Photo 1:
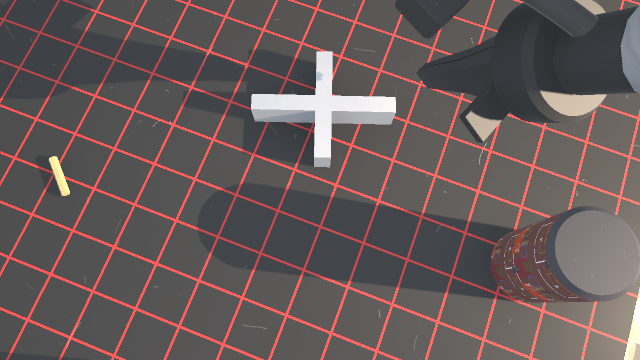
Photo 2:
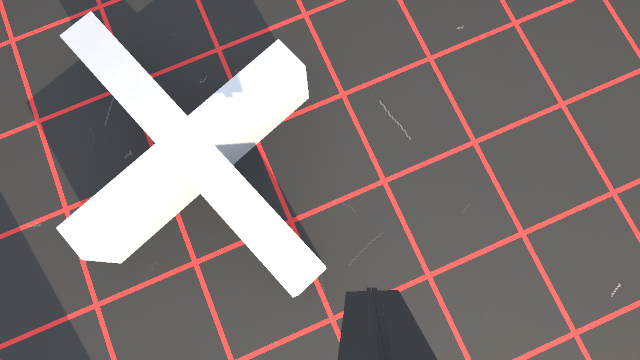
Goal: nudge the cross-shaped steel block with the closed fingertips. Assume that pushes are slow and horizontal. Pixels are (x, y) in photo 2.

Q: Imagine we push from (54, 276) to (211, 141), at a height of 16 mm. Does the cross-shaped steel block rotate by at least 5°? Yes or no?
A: No
